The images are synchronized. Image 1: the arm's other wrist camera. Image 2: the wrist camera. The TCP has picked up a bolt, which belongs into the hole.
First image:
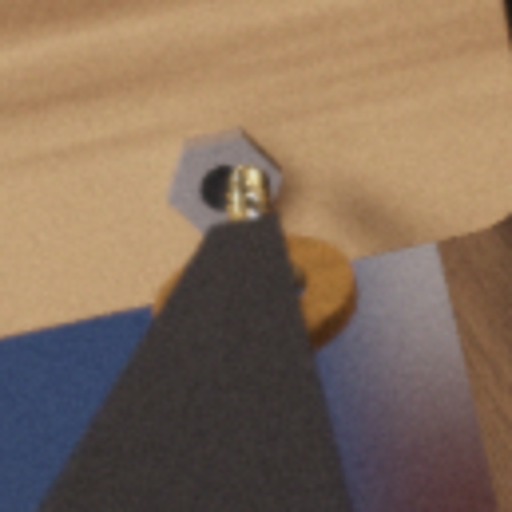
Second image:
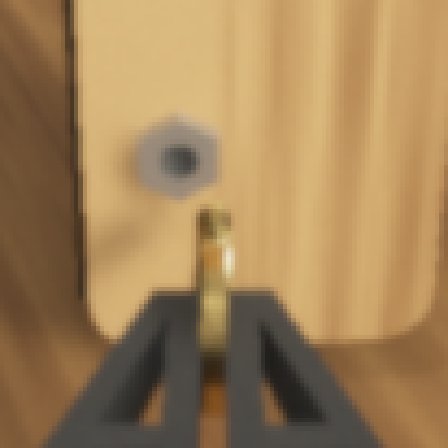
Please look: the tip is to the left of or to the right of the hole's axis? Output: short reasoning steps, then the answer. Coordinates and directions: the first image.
Tip at (249, 183), hole at (224, 188)
Gap along the axis ≈ 7.8 mm
Pushed straight in, it lands at (244, 148)
Its miss has a component of 24.2 px to the right
Scale that way ≈ 10.53 px/mm
Offset = 24.2 / 10.53 = 2.3 mm
So: Right

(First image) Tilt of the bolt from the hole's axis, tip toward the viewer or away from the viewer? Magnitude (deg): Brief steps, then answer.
Tip at (249, 183)
10 mm back along its center line: (252, 239)
If it were straight, that would be at (255, 233)
The difference has a component of 6.0 px away from the viewer
At about 10.55 px/mm, that's 6.0 / 10.55 = 0.6 mm
Its back end leans asin(0.6 / 10) = 3° that way, so its tip points toward the viewer
So: Toward, 3°

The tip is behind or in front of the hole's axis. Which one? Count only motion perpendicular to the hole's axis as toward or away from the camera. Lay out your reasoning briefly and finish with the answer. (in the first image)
The first image: tip at (249, 183), hole at (224, 188)
The second image: tip at (213, 218), hole at (178, 162)
Let g be the gap along the axis, d the offset away from the first image's camera, and s the offset to the right in the first image
s ≈ 2.3 mm
In the first image it looks -0.3 mm out along the axis: 0.43 g + 0.9 d - 0.01 s = -0.3
In the second image it looks 6.6 mm out along the axis: 0.53 g - 0.13 d + 0.84 s = 6.6
Solving: g = 7.8 mm, d = -4.0 mm
So: In front
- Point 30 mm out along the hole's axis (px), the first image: (240, 350)
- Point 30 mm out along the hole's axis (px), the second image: (187, 328)
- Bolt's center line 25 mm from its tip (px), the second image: (213, 361)
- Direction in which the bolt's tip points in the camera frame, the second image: [0.00, -0.36, 0.93]
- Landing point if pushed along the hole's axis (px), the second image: (209, 181)

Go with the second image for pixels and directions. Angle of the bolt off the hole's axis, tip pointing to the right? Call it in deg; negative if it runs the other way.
3

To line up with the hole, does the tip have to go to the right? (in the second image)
No

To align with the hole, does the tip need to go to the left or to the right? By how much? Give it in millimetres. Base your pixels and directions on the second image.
Left, 3.5 mm
